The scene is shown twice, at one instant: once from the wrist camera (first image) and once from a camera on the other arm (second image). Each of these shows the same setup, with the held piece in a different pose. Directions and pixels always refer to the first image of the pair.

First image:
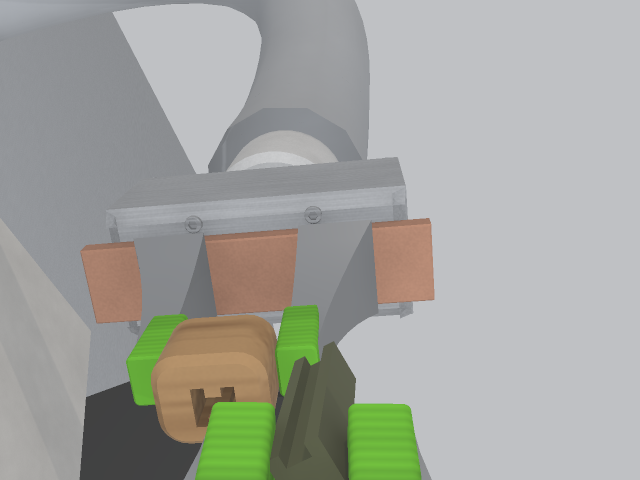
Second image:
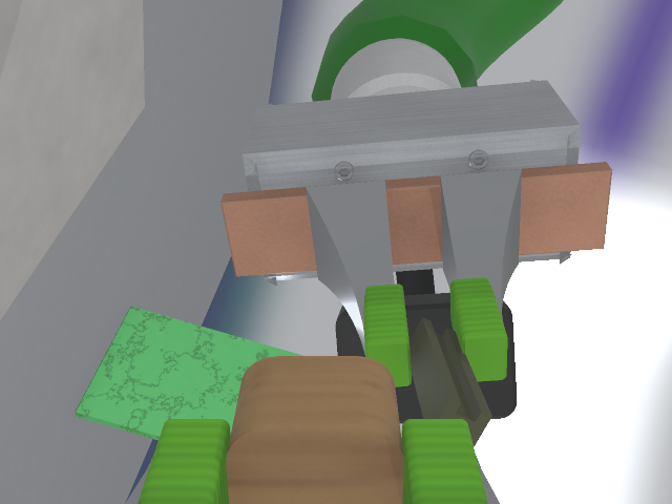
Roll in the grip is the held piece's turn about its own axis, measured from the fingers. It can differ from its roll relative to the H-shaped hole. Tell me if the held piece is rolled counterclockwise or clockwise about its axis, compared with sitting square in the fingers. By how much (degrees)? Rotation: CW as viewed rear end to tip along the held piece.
counterclockwise, 30 degrees

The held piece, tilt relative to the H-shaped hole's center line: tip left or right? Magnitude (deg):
right, 3 degrees

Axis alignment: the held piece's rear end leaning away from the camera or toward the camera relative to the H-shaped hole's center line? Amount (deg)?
toward, 7 degrees
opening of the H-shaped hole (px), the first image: (214, 407)
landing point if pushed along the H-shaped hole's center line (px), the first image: (326, 351)

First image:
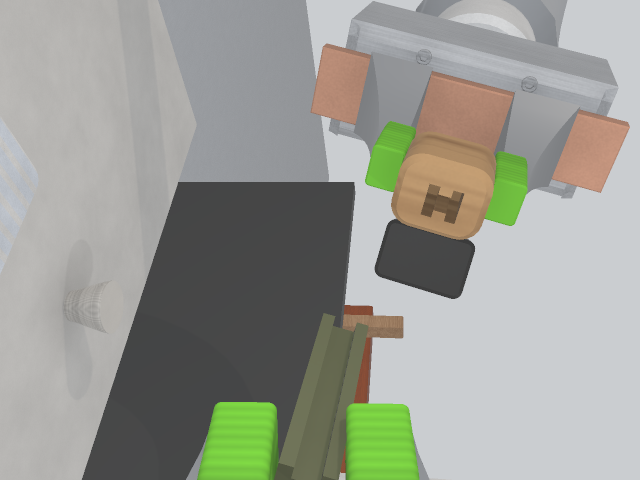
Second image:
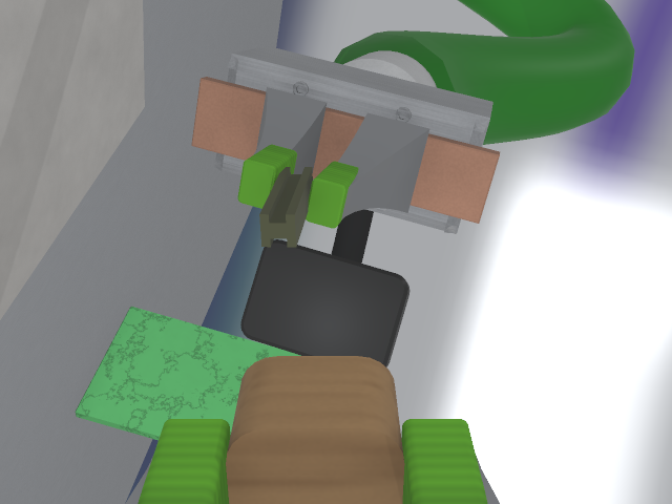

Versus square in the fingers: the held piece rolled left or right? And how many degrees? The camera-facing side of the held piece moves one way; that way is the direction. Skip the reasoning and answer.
right, 12 degrees

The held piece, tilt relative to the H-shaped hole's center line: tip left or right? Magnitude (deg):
left, 5 degrees

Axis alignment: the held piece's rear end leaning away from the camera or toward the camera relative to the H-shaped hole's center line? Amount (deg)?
toward, 1 degree
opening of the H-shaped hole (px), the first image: (442, 204)
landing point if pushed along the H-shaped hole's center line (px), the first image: (396, 198)

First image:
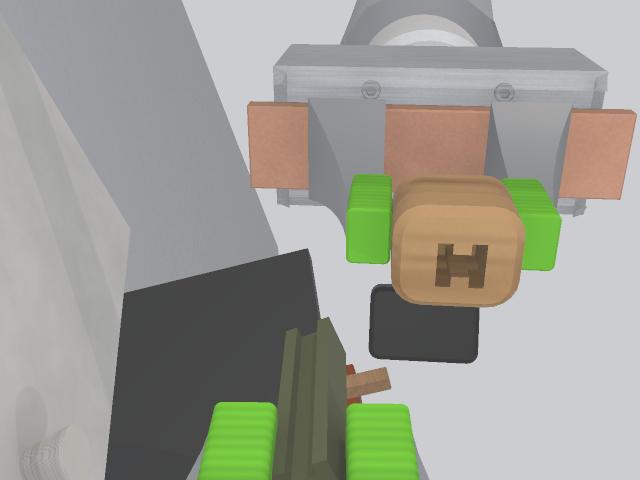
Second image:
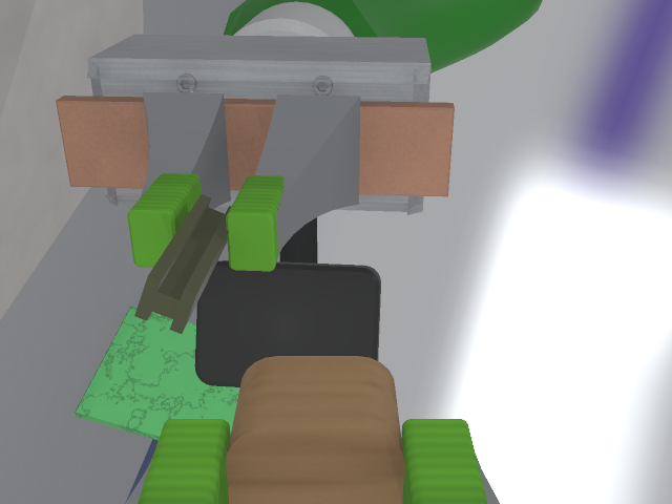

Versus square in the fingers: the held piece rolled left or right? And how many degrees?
left, 22 degrees

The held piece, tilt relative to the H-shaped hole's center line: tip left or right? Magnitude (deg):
left, 4 degrees

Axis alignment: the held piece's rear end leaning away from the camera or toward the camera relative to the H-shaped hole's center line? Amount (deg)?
away, 1 degree
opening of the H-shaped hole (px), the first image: (461, 266)
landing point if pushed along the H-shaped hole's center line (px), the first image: (320, 315)

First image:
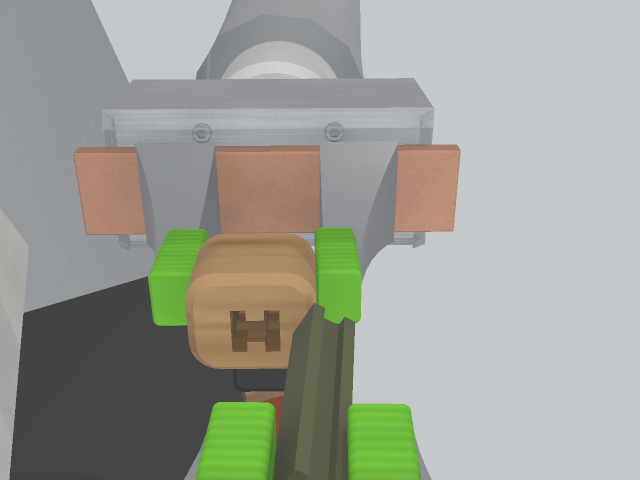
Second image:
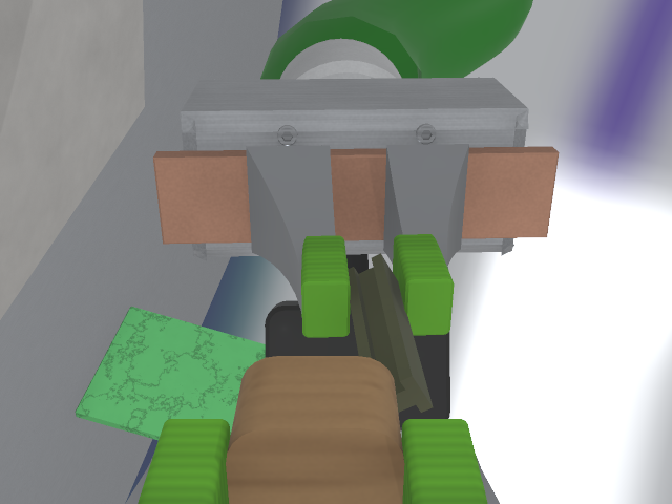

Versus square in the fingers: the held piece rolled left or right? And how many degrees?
right, 28 degrees

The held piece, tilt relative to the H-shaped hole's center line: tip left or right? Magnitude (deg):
right, 5 degrees

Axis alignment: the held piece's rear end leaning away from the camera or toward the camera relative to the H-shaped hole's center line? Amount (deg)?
away, 8 degrees
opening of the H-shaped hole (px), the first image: (255, 331)
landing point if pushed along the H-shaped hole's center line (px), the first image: (323, 321)

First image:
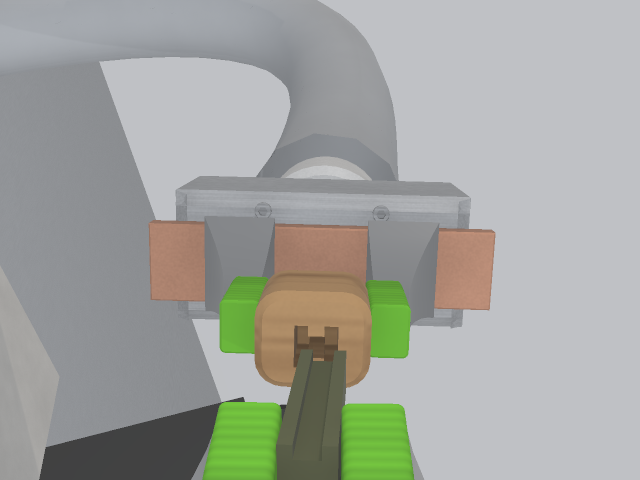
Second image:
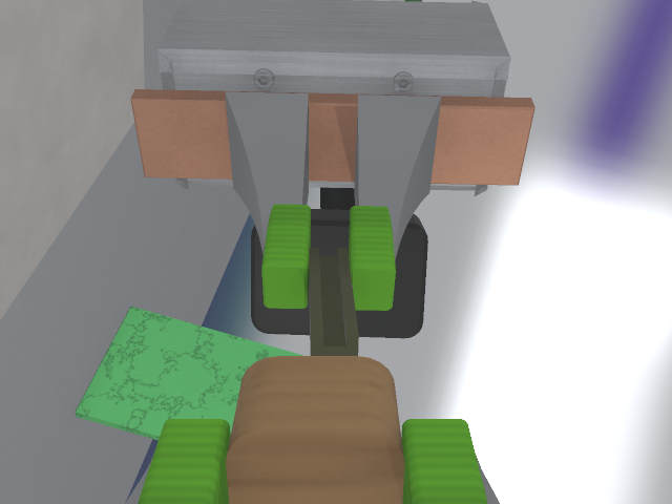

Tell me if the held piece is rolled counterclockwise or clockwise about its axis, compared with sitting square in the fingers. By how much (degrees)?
0 degrees

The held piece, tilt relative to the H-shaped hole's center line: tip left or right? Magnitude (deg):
right, 2 degrees

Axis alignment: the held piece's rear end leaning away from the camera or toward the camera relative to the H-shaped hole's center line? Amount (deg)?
0 degrees
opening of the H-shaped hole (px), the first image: (315, 347)
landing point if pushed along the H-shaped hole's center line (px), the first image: (324, 346)

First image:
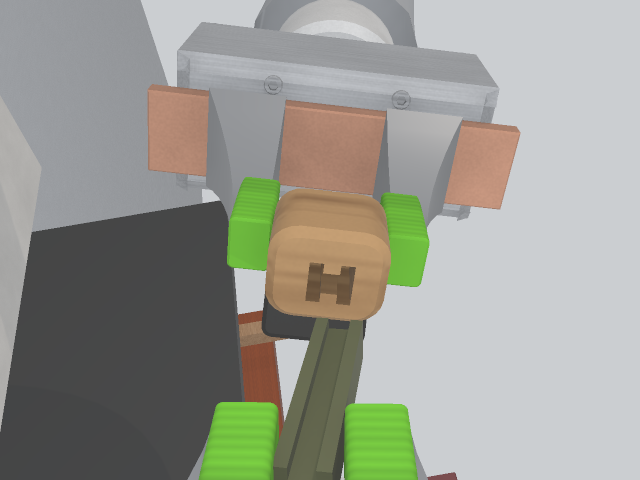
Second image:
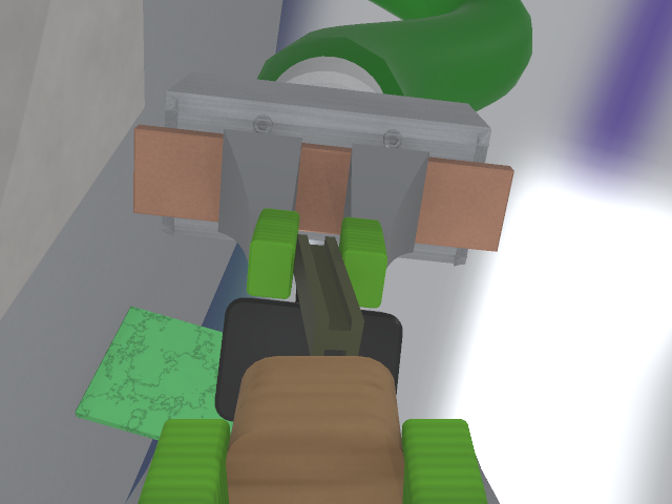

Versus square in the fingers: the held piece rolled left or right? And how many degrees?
left, 2 degrees

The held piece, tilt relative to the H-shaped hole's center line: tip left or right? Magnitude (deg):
right, 8 degrees

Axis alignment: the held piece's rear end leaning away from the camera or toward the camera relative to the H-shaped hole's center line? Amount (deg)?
toward, 1 degree
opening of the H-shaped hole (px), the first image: (330, 284)
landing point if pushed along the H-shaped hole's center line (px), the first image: (340, 297)
